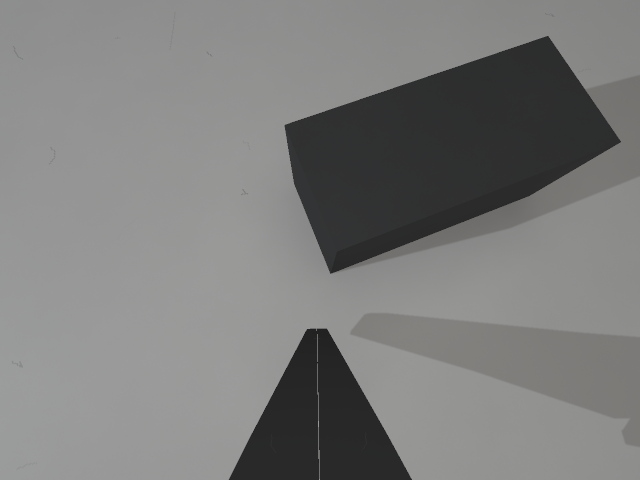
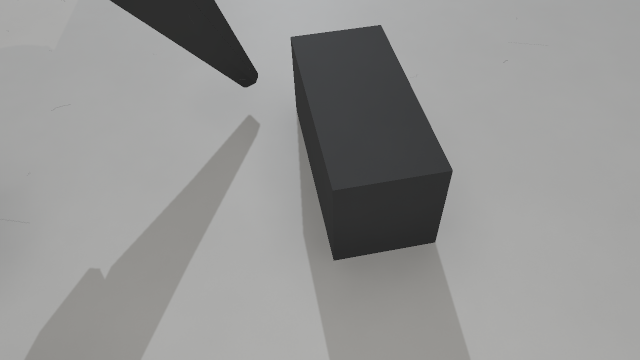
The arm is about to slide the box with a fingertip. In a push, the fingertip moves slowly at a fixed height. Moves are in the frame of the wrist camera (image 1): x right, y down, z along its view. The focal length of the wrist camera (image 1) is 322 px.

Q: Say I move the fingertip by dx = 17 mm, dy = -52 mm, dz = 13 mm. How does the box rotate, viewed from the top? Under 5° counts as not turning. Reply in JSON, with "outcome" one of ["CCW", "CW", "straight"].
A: {"outcome": "CW"}

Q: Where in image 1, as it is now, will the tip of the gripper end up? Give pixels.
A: (352, 219)

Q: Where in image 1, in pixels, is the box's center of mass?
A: (428, 166)

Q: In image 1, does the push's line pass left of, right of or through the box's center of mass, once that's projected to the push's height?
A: Left of it

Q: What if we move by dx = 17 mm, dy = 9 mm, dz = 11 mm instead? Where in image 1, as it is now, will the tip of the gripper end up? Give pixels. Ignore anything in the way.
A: (353, 346)

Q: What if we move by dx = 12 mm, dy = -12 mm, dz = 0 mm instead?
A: (344, 309)

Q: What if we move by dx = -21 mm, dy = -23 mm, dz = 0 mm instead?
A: (269, 284)
